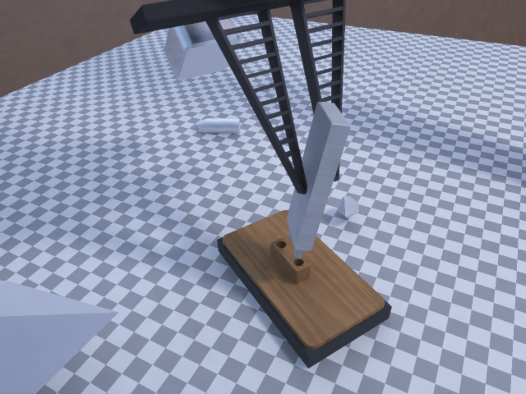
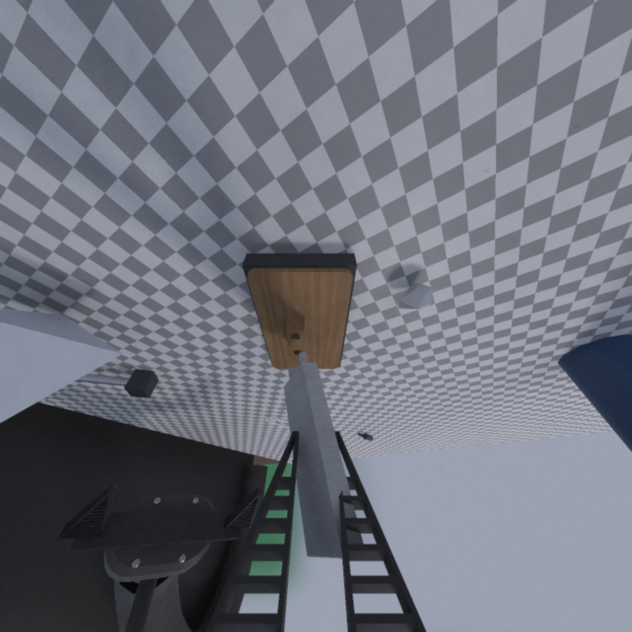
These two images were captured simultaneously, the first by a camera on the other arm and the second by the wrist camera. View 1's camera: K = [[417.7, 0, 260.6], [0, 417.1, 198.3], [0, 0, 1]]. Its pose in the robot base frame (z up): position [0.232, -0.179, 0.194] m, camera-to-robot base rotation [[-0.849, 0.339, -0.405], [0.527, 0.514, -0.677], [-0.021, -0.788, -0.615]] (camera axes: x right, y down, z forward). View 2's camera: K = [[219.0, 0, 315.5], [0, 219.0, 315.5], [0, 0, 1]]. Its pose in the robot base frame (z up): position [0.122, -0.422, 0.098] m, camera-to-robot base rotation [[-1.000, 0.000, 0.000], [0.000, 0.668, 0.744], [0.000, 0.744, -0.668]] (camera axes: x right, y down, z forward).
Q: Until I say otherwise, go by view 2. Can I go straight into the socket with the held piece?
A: Not yet. Swing the held piece's back end 13 deg left, pivoting on its tip. Roll it 26 deg counterclockwise, as seen from its back end. Shift the held piece 4.1 mm closer to the camera. Then guide it straight in.
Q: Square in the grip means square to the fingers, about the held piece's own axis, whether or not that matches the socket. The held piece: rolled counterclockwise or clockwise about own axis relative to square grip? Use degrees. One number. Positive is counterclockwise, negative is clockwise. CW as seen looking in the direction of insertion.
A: -26
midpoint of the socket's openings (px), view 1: [289, 253]
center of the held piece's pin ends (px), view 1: [294, 246]
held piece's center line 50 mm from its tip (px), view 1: [317, 167]
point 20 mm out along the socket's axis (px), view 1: [290, 226]
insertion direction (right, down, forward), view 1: [0.02, 0.79, 0.61]
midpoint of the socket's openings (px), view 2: [296, 345]
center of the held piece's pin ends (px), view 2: [296, 361]
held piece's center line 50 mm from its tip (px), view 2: [315, 461]
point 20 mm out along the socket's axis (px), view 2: [294, 376]
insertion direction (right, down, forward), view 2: [0.00, -0.74, 0.67]
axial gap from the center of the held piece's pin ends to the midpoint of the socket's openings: 8.2 mm
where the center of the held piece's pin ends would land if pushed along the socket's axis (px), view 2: [297, 349]
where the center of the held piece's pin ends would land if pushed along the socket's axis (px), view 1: [294, 257]
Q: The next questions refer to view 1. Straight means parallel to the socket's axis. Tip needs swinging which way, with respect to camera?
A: Away from the camera.
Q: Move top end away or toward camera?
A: toward
